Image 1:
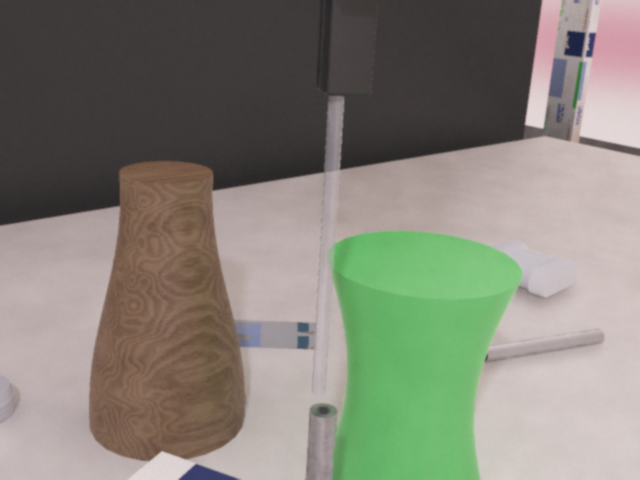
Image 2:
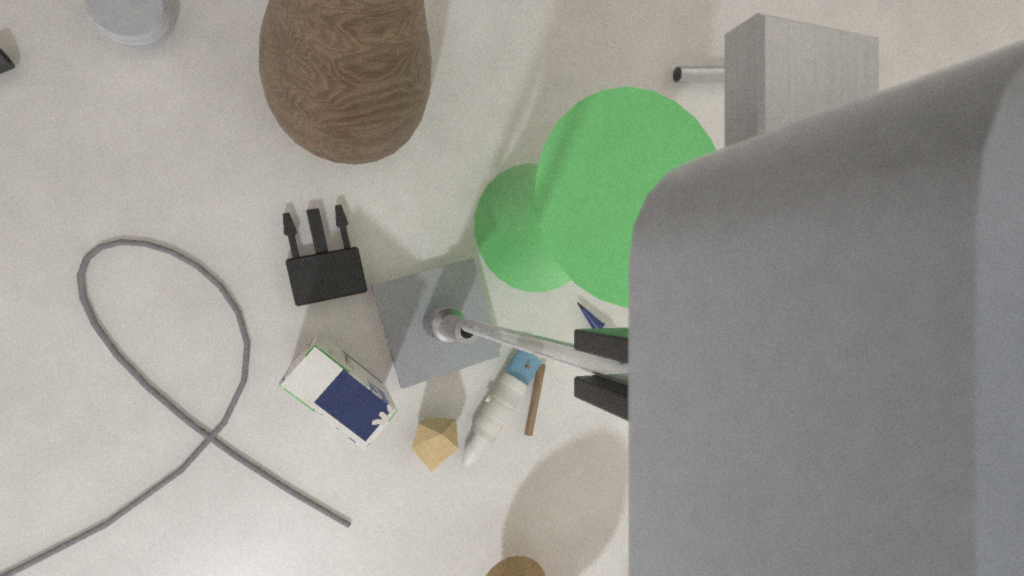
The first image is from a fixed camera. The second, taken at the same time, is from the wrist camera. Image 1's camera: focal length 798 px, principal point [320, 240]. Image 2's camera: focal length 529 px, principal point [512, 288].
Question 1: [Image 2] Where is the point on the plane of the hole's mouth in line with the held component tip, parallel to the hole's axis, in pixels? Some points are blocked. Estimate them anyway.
[463, 324]

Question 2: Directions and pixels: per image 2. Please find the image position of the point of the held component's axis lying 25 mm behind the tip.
[484, 330]

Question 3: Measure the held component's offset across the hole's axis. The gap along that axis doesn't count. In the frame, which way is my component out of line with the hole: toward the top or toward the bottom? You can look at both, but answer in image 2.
top

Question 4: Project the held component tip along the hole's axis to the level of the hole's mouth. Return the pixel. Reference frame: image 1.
[317, 406]

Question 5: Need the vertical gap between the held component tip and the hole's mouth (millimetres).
5.9

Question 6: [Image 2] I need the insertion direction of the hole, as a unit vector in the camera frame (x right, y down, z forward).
[-0.32, 0.00, 0.95]

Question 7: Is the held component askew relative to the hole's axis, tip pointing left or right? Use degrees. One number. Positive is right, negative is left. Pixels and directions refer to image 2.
0

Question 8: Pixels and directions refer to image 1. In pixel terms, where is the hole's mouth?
[323, 410]

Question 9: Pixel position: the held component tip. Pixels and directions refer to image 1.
[318, 392]

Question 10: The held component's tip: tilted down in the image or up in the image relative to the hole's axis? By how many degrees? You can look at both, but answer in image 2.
0°

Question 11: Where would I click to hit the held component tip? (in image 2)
[467, 325]

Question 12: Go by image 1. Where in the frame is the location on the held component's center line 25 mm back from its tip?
[322, 328]

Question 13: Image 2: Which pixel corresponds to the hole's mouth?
[467, 331]

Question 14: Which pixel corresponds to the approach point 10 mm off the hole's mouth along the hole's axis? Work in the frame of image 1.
[324, 385]

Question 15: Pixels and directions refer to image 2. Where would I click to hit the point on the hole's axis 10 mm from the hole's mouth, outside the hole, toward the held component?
[473, 333]

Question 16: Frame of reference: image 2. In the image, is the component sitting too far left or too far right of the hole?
Left

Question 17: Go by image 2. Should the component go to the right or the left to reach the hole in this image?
The right

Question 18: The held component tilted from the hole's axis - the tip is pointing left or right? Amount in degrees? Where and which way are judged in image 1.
0°

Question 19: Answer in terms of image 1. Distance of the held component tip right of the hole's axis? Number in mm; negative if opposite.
-2.1

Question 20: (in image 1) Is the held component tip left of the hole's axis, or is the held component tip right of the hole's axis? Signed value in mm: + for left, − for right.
2.1

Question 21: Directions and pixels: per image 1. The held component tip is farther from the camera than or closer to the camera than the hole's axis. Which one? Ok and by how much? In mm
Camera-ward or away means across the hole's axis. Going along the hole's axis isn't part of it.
2.4 mm farther
